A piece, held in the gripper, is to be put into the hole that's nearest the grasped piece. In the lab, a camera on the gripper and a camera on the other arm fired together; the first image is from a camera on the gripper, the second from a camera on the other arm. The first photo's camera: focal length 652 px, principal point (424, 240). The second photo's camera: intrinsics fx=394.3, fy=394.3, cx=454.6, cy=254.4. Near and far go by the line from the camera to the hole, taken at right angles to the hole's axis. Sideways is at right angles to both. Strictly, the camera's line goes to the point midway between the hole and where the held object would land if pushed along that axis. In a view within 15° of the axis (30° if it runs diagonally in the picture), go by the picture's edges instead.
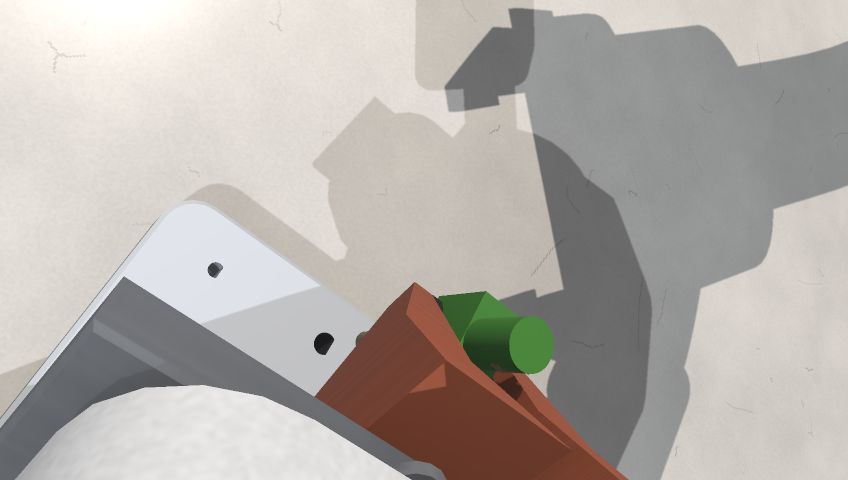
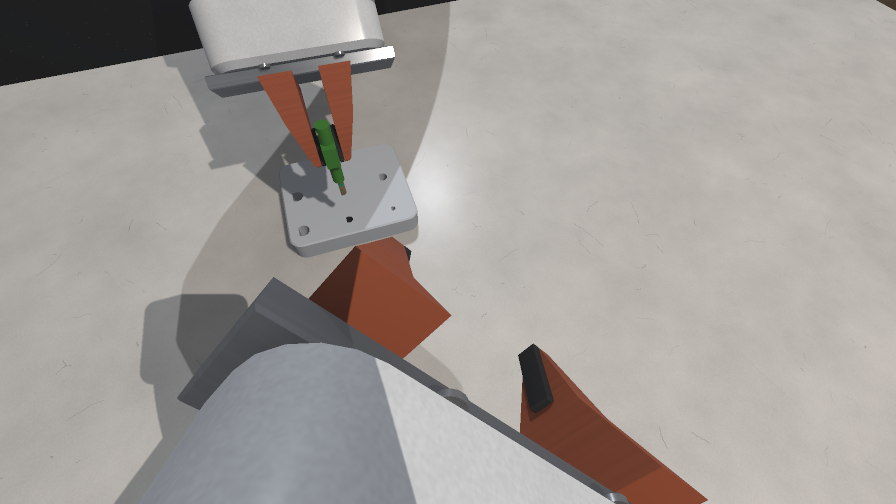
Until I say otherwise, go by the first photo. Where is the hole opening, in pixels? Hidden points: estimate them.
(324, 343)

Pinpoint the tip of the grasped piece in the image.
(365, 342)

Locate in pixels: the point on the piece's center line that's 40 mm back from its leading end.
(488, 344)

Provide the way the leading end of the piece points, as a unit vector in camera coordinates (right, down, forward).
[-0.49, 0.13, 0.86]

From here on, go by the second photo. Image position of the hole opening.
(348, 219)

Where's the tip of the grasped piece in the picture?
(343, 192)

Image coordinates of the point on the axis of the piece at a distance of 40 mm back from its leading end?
(326, 139)

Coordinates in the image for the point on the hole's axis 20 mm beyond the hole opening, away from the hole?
(342, 199)

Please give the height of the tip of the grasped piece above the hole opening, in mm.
24.7 mm

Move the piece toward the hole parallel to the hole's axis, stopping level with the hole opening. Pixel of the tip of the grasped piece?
(351, 218)

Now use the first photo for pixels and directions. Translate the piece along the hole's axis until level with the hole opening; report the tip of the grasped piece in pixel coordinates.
(318, 341)

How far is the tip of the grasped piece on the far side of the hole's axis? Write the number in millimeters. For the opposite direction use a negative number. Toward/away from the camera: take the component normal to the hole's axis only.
-1.4

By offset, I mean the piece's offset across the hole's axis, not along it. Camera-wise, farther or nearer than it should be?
Nearer

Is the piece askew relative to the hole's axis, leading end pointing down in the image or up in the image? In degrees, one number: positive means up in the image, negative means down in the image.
0.0

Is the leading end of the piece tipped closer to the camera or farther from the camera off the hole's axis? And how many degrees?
0.0 degrees

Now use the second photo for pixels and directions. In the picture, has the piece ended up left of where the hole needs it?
No

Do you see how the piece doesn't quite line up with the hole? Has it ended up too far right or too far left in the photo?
It's ended up too far right.
